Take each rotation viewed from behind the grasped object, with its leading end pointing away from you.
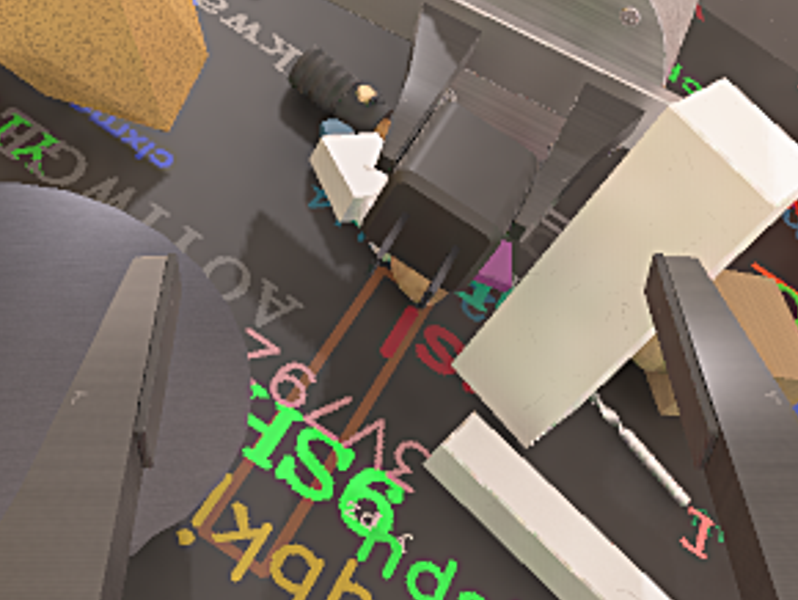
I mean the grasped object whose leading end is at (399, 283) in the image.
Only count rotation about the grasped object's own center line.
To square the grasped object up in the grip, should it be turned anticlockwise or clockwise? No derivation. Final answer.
clockwise
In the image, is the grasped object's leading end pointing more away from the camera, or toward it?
toward
